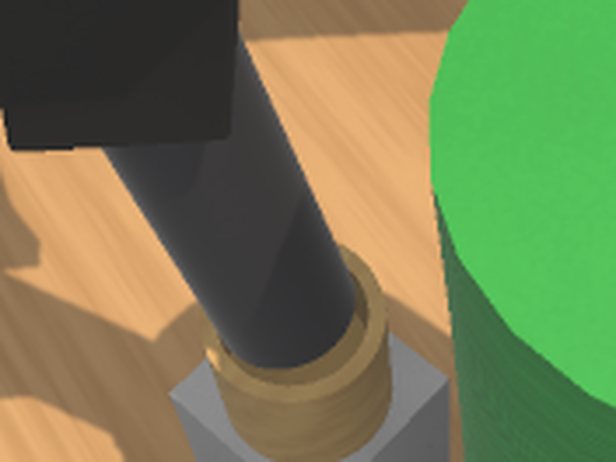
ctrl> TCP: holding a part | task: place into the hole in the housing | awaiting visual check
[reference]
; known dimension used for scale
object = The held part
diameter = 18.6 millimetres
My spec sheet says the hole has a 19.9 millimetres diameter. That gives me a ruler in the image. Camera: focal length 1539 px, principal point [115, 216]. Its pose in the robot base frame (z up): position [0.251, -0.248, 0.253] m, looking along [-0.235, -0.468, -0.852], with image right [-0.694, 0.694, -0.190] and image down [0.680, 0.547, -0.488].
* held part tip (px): [285, 305]
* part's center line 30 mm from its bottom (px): [218, 182]
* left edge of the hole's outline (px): [217, 331]
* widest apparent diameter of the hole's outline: 153 px
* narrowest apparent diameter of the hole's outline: 136 px
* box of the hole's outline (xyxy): [216, 248, 368, 385]
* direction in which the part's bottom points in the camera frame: [0.34, 0.51, 0.79]
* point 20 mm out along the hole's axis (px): [276, 242]
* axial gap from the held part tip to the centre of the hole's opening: 1.7 mm
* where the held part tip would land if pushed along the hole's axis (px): [286, 310]
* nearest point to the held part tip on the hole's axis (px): [290, 309]

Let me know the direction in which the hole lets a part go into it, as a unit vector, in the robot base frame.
[0.00, 0.00, -1.00]

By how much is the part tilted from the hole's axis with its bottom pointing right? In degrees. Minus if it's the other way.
8

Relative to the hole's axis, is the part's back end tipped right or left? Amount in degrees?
left, 8°

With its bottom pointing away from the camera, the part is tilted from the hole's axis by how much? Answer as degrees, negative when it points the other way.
-4

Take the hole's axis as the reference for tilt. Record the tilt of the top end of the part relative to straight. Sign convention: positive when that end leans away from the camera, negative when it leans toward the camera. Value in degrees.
4°

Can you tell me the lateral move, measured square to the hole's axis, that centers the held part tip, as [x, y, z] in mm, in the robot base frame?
[0.1, 1.0, 0.0]

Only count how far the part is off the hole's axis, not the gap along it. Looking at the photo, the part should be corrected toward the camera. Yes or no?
Yes

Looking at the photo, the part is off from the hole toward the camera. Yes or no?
No

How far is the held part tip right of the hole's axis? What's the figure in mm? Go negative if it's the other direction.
-0.5

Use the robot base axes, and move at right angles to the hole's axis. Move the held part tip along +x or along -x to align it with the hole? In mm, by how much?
+x, 0.1 mm
